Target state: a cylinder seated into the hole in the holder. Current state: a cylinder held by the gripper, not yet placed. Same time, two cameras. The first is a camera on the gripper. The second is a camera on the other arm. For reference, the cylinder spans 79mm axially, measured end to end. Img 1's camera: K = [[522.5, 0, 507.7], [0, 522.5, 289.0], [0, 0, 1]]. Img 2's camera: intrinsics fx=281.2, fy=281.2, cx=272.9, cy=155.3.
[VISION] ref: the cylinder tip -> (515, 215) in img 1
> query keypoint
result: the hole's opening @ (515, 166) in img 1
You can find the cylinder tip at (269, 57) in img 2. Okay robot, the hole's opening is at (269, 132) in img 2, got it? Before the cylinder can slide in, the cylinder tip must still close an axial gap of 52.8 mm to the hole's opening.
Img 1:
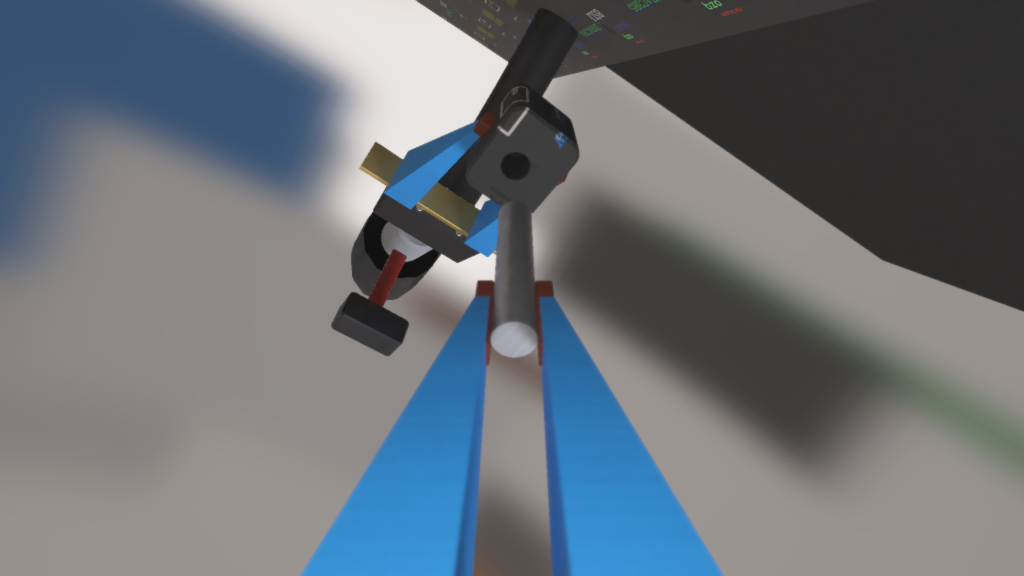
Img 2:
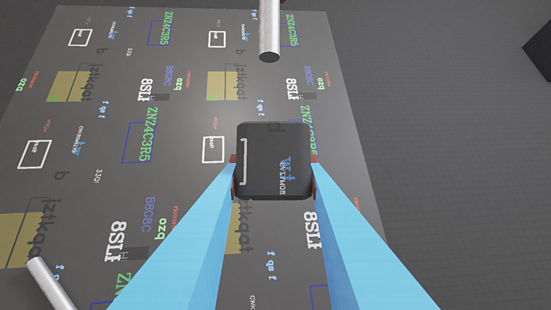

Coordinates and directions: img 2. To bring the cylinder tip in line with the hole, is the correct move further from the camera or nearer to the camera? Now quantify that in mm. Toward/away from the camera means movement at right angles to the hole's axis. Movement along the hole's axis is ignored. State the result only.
0.1 mm nearer
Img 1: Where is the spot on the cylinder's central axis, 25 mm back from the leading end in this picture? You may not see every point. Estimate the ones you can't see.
(514, 246)
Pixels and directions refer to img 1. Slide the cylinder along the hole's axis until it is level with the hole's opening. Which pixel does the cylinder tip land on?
(515, 166)
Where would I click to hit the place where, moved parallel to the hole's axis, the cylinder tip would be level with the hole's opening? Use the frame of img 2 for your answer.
(269, 132)
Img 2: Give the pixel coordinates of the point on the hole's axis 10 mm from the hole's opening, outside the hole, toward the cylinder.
(269, 117)
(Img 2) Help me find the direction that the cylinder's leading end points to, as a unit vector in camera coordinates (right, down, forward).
[0.00, 0.98, -0.21]
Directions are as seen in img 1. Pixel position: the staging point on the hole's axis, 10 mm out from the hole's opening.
(515, 174)
